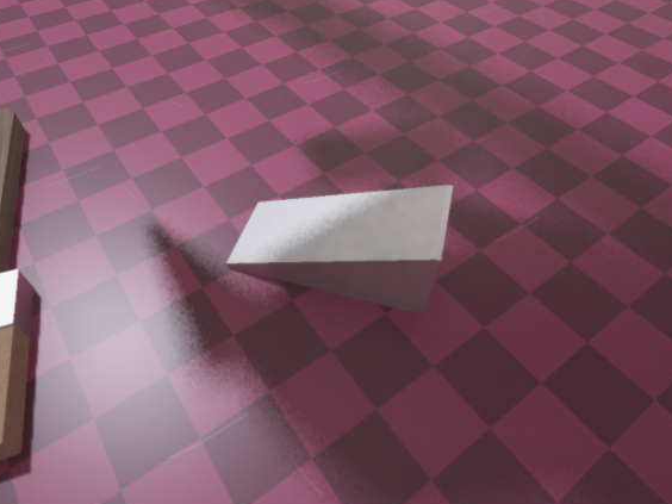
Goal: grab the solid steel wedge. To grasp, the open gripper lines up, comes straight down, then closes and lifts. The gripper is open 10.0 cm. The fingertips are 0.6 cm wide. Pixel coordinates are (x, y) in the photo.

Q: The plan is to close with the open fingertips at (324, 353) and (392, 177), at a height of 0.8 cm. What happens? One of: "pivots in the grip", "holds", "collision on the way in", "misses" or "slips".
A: holds
